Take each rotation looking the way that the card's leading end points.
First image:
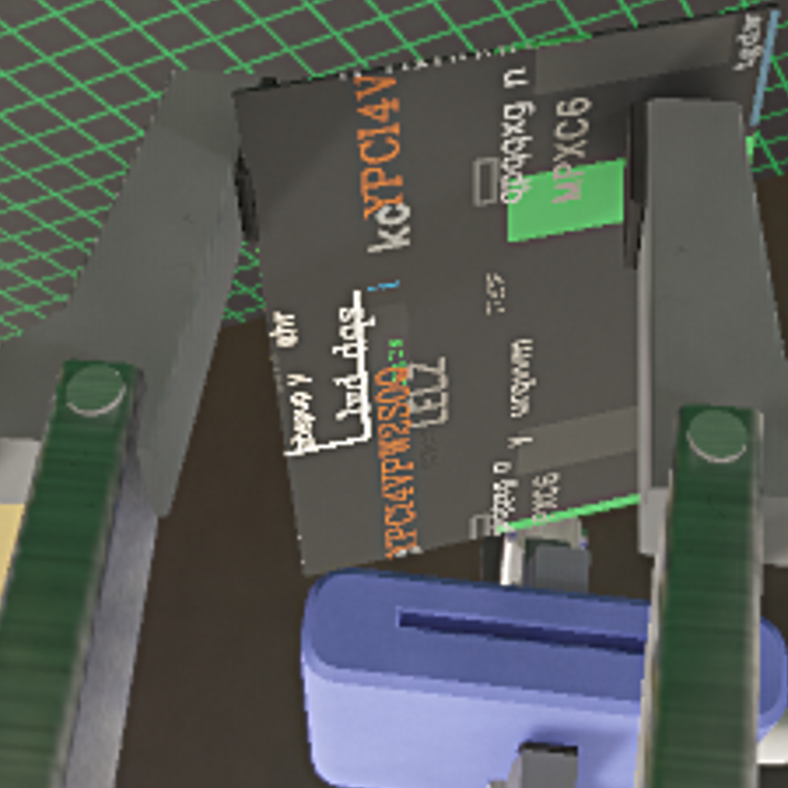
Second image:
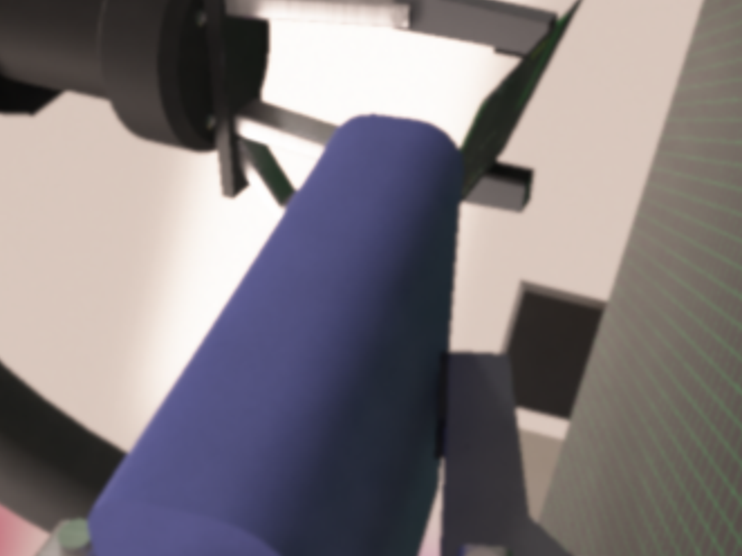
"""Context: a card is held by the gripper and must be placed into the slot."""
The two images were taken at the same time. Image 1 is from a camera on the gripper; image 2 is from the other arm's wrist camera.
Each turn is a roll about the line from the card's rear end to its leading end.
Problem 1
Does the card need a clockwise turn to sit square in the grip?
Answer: Yes
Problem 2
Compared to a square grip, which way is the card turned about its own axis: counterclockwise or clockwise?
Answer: Counterclockwise
